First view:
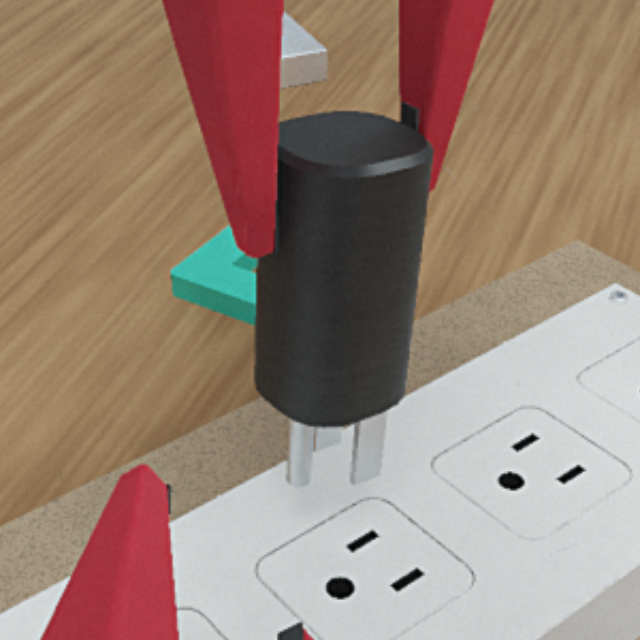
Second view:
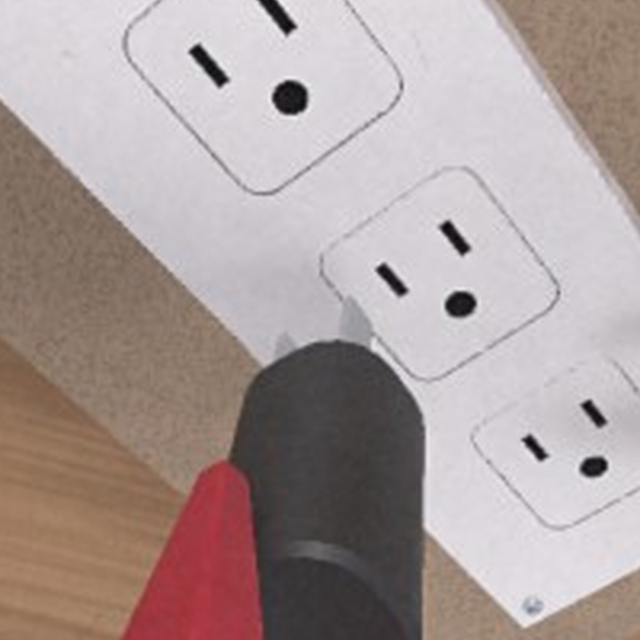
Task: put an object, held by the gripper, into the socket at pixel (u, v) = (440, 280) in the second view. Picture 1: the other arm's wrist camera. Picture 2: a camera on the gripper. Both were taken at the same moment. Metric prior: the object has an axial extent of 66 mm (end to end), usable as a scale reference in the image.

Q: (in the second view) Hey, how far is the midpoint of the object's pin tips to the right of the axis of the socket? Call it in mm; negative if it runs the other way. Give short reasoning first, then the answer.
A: Tip at (343, 352), socket at (440, 280)
Gap along the axis ≈ 10.6 mm
Pushed straight in, it lands at (341, 318)
Its miss has a component of 103.1 px left
Scale that way ≈ 5.94 px/mm
Offset = 103.1 / 5.94 = 17.4 mm
Answer: -17.4

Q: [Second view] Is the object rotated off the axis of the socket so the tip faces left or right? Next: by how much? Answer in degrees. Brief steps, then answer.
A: Tip at (343, 352)
50 mm back along its center line: (316, 551)
If it were straight, that would be at (355, 567)
The difference has a component of 35.6 px left
At about 7.84 px/mm, that's 35.6 / 7.84 = 4.5 mm
Its tail end leans asin(4.5 / 50) = 5° that way, so its tip points right
Answer: Right, 5°

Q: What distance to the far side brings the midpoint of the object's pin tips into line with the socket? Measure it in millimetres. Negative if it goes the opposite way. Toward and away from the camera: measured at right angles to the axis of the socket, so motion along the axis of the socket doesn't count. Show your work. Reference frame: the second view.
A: The second view: tip at (343, 352), socket at (440, 280)
The first view: tip at (323, 471), socket at (364, 572)
Let g be the gap along the axis, d the offset away from the second view's camera, and s the offset to the right in the second view
s ≈ -17.4 mm
In the second view it looks 8.3 mm out along the axis: 0.51 g + 0.86 d + 0.08 s = 8.3
In the first view it looks 18.9 mm out along the axis: 0.67 g - 0.16 d - 0.73 s = 18.9
Solving: g = 10.5 mm, d = 5.1 mm
Answer: -5.1

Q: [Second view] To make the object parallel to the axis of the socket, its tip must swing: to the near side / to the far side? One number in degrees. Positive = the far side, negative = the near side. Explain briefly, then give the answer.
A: Tip at (343, 352)
50 mm back along its center line: (316, 551)
If it were straight, that would be at (355, 567)
The difference has a component of 19.5 px to the near side
At about 5.74 px/mm, that's 19.5 / 5.74 = 3.4 mm
Its tail end leans asin(3.4 / 50) = 4° that way, so its tip points to the far side
Answer: -4

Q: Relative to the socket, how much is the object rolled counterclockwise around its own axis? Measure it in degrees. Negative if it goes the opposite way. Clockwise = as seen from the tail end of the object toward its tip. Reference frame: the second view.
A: -4

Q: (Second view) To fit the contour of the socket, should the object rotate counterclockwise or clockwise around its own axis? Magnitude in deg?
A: Counterclockwise, 4°
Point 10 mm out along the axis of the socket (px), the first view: (365, 535)
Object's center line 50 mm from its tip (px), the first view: (340, 230)
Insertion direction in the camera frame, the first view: [0.01, 0.75, 0.66]
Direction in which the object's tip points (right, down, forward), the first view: [-0.04, 0.81, 0.59]
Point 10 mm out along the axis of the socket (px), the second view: (447, 312)
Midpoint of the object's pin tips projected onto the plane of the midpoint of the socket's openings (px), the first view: (323, 510)
